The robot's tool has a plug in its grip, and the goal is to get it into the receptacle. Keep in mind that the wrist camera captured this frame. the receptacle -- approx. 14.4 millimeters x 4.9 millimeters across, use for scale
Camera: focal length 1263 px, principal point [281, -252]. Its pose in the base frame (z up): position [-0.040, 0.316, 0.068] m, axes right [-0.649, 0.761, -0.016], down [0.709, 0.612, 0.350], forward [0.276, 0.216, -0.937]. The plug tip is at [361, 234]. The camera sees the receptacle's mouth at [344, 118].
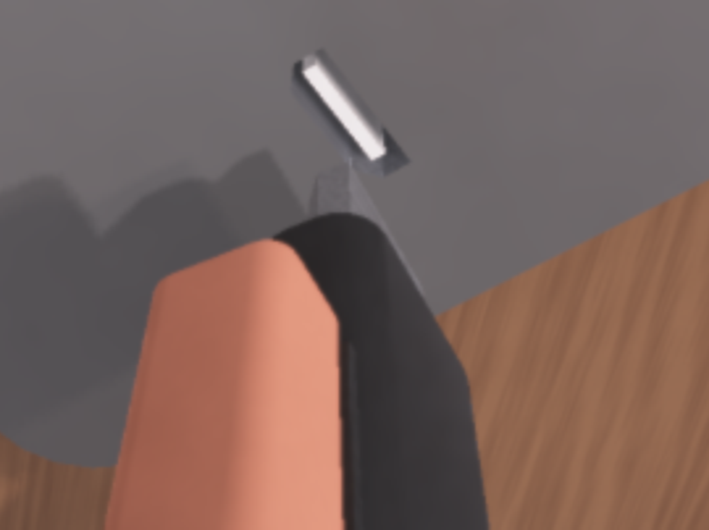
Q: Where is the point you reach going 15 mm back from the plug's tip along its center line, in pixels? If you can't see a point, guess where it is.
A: [369, 385]

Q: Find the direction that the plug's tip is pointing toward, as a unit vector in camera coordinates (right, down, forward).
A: [0.02, -0.34, 0.94]

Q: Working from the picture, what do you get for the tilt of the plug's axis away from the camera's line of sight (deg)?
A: 41

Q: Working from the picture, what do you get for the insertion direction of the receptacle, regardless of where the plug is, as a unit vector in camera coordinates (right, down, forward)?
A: [0.02, -0.35, 0.94]

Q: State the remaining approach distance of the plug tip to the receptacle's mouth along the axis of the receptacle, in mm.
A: 11.5 mm

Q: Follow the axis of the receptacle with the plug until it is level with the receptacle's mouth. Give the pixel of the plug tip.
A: [355, 143]

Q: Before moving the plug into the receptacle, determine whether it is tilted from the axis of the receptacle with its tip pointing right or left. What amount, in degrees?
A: 0 degrees

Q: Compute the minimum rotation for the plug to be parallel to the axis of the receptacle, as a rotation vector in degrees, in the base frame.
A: [-1, 0, 0]

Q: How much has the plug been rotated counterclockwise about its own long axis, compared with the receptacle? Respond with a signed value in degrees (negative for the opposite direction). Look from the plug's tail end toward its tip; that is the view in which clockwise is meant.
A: -7

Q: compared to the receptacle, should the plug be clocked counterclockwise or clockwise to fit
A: counterclockwise

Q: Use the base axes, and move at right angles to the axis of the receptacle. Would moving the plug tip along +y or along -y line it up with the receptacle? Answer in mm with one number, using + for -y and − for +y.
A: 2.4

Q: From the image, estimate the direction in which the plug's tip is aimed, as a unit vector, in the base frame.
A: [0.00, 0.01, -1.00]

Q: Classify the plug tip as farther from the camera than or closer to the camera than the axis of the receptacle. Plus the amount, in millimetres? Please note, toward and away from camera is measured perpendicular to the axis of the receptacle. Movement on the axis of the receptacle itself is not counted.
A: 2.6 mm farther

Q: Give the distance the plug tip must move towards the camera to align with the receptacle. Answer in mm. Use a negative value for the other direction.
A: 2.6
